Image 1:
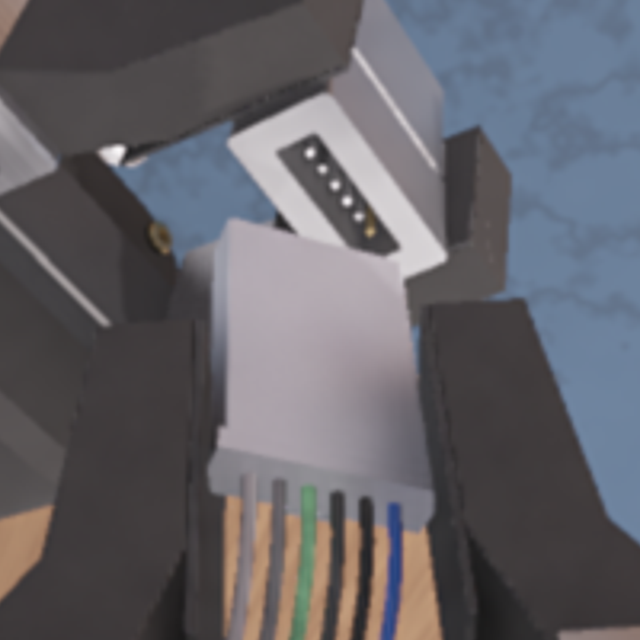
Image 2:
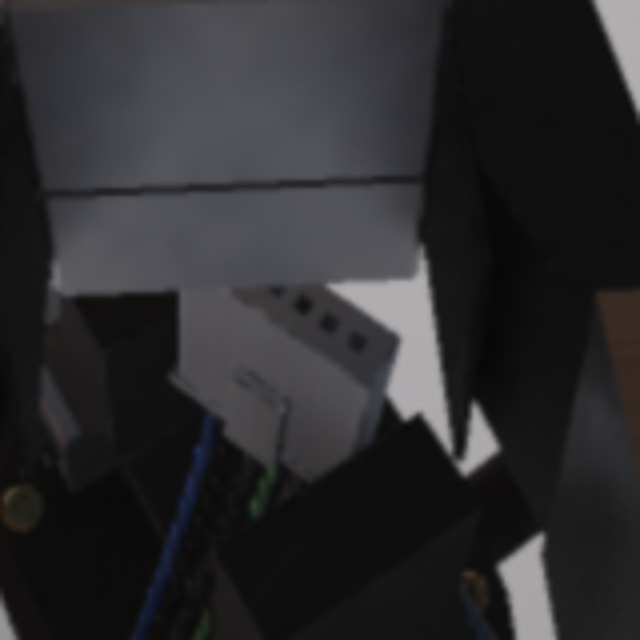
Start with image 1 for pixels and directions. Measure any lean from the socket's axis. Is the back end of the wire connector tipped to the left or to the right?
right
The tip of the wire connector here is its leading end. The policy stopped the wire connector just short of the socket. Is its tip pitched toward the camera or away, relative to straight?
Its tip is pitched away from the camera.
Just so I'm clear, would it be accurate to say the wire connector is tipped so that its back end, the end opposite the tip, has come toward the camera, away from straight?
Yes
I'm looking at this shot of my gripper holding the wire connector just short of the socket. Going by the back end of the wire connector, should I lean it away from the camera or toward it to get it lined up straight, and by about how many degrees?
Away from the camera, 1.6°
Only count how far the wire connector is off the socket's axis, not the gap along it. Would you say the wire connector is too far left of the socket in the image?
Yes
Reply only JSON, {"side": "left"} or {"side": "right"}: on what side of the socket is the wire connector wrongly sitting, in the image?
{"side": "left"}
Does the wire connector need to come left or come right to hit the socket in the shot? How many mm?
Right, 3 mm
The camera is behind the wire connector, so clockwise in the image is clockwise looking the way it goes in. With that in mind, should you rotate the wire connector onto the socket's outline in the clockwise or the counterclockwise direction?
Rotate it in the clockwise direction.
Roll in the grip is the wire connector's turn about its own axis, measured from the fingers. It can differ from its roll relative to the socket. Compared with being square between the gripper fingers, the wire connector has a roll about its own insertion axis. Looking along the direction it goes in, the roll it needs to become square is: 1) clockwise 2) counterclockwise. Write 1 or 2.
2
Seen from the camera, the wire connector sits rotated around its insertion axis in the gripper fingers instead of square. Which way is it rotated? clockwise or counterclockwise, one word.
clockwise
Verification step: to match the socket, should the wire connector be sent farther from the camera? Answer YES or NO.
YES
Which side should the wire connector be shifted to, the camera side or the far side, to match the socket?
The far side, 3 mm.
